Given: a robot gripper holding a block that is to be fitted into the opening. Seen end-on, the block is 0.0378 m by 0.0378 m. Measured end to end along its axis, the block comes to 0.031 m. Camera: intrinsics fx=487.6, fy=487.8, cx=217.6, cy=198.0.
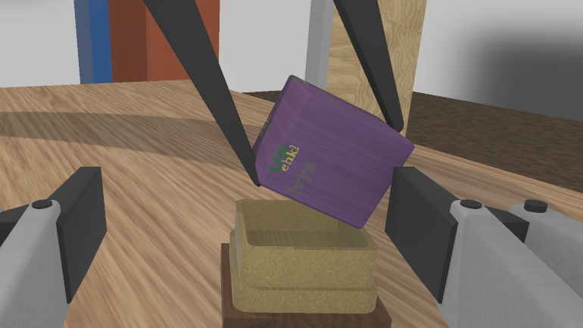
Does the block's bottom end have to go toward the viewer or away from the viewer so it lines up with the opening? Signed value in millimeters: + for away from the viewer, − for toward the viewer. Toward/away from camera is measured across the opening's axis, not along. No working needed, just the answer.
-0.3
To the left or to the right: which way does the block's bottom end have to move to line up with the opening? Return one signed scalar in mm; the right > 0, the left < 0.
0.3
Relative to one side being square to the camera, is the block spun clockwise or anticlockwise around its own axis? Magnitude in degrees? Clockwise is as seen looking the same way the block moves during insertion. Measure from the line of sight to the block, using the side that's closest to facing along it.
19 degrees anticlockwise
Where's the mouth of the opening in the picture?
(299, 221)
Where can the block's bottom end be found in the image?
(301, 187)
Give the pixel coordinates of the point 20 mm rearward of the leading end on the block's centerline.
(330, 137)
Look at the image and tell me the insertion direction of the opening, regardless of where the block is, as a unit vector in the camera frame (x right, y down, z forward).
[-0.02, 0.93, 0.35]
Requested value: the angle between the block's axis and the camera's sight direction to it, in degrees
75
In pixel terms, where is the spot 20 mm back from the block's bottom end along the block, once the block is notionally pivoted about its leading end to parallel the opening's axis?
(306, 131)
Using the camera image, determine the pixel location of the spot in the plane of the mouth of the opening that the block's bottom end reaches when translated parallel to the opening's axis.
(298, 221)
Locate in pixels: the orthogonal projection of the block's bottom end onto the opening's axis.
(302, 187)
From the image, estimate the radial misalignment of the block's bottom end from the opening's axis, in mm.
0.4
